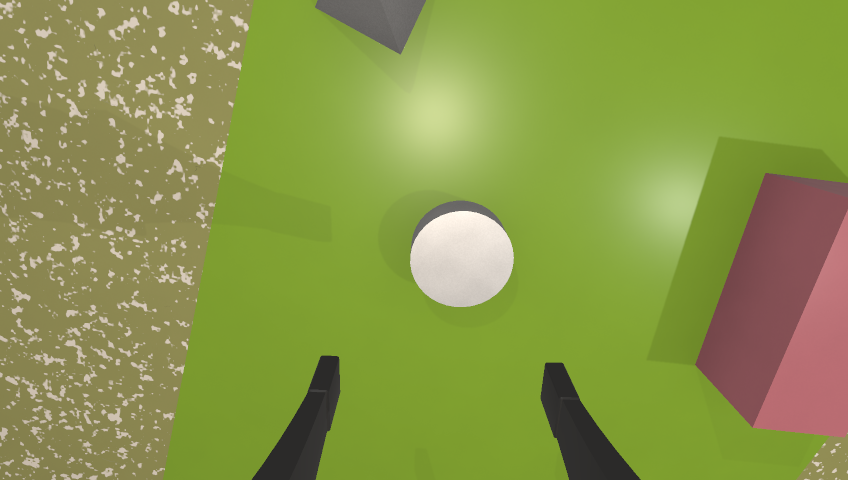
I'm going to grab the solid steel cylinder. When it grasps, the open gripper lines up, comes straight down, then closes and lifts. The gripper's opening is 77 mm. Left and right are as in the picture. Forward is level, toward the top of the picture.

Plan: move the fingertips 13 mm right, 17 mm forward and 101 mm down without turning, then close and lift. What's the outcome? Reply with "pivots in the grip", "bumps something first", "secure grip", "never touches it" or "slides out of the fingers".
secure grip

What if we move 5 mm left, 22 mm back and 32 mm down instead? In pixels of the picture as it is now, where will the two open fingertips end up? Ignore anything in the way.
[344, 372] and [511, 377]

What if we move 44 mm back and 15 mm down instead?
[351, 438] and [526, 443]

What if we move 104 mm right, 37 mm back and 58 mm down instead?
[563, 368] and [711, 372]

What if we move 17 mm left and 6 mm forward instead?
[294, 360] and [499, 366]

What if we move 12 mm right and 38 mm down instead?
[380, 324] and [549, 329]

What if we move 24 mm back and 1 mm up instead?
[343, 427] and [537, 432]

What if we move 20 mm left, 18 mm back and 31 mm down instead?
[311, 366] and [480, 371]
